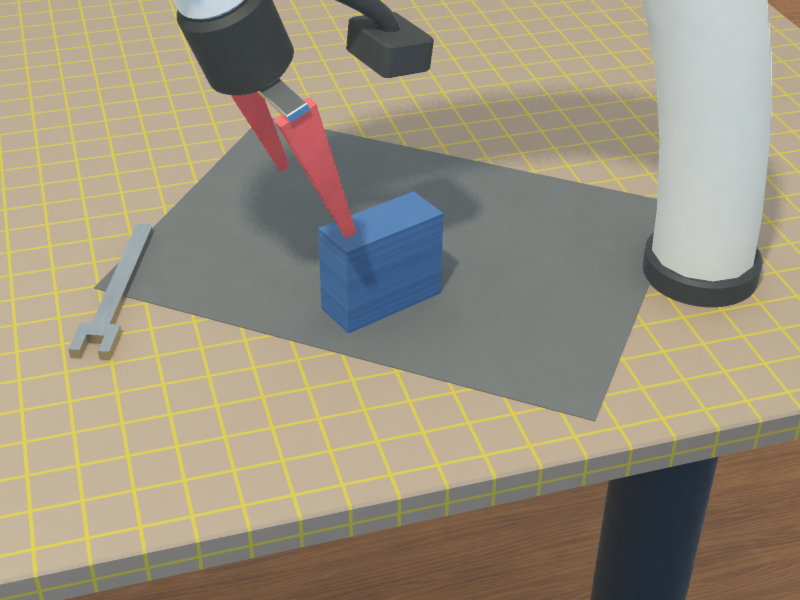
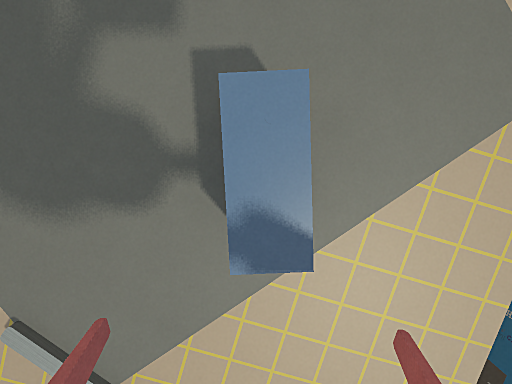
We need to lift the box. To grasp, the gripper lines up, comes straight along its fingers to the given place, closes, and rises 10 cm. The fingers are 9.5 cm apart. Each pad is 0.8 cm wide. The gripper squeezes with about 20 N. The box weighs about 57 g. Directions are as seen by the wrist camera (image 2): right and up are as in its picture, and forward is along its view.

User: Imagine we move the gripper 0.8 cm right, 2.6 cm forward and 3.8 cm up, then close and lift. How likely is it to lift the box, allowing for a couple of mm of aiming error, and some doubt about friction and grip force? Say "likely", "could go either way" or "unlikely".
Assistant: could go either way

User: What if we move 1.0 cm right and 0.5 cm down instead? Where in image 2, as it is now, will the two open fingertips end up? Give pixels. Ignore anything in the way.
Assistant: (138, 341) and (425, 353)

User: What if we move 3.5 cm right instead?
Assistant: (214, 325) and (501, 336)

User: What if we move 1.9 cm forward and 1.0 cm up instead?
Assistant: (132, 278) and (372, 287)

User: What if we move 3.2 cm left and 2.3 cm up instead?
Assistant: (10, 254) and (296, 265)

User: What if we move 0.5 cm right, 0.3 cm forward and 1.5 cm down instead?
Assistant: (128, 364) and (406, 375)

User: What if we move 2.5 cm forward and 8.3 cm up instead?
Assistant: (139, 99) and (365, 108)

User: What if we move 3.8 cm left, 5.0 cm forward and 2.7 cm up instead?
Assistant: (84, 226) and (271, 233)

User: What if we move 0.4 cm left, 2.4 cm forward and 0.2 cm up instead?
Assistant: (128, 293) and (356, 302)
